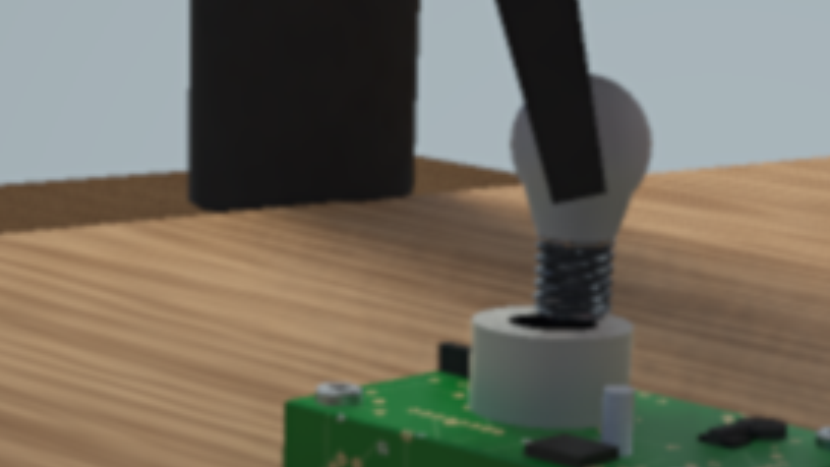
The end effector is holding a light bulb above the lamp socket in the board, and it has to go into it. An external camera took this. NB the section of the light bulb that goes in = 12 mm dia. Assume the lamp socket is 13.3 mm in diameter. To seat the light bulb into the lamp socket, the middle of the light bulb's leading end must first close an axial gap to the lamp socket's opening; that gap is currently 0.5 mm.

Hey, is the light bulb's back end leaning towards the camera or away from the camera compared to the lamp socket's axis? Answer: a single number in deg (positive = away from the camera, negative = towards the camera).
-4
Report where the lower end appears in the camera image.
(571, 311)
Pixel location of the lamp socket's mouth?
(553, 322)
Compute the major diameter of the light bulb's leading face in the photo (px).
78 px
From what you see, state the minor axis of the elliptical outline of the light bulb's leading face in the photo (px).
20 px
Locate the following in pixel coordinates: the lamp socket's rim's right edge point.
(598, 324)
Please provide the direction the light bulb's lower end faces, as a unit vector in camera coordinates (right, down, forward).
[-0.07, 0.95, 0.30]
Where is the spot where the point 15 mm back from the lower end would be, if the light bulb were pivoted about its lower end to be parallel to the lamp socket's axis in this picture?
(577, 211)
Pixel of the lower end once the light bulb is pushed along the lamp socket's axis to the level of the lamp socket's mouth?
(571, 315)
